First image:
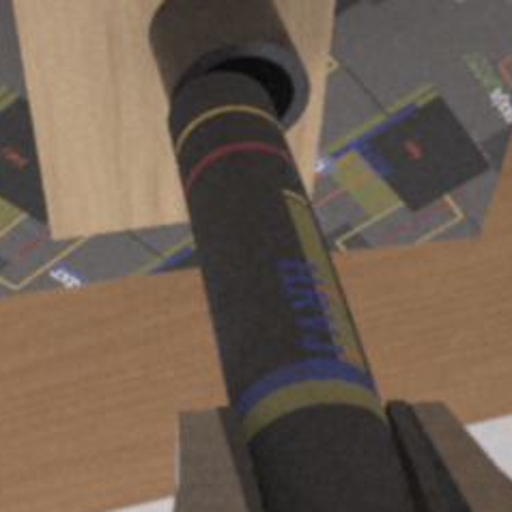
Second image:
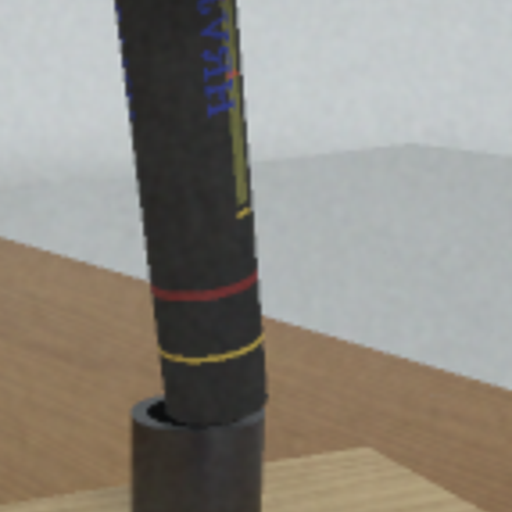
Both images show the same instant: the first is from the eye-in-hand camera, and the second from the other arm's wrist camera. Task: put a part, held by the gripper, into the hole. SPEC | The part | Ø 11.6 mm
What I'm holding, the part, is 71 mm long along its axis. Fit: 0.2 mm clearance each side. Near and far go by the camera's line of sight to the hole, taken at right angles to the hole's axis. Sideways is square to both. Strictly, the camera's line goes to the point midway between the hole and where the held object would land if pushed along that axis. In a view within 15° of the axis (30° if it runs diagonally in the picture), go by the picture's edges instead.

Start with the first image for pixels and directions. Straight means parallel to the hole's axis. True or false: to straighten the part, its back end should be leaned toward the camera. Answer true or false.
false
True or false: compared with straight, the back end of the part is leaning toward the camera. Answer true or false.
true
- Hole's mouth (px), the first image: (241, 99)
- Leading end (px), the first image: (220, 118)
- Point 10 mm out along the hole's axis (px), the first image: (263, 160)
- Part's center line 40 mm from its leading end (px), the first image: (299, 387)
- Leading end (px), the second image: (216, 402)
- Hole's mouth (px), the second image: (197, 411)
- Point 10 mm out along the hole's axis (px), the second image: (199, 323)
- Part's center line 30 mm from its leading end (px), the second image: (187, 122)
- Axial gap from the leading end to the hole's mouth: 1.5 mm
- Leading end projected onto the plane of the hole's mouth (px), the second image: (216, 416)
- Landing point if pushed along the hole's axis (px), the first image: (217, 109)
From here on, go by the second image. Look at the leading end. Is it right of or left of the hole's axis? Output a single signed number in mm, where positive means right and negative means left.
2.2
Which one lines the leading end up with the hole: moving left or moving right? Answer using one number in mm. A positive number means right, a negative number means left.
-2.2
